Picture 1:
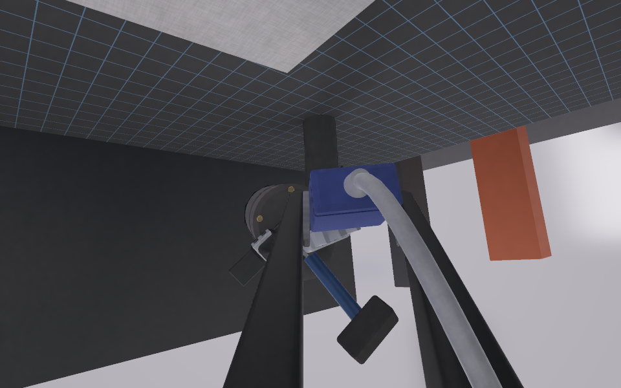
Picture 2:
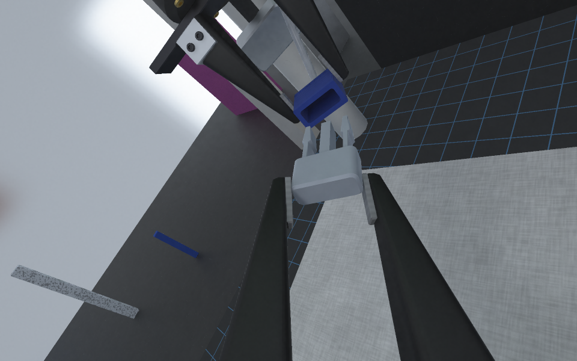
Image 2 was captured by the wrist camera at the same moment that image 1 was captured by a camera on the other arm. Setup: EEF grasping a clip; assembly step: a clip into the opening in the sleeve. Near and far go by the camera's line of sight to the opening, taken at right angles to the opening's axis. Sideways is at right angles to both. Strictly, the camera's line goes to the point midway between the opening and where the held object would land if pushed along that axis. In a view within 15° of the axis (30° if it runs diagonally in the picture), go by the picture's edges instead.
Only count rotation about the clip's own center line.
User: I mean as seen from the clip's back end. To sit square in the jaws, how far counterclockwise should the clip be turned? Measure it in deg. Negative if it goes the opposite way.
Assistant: -22
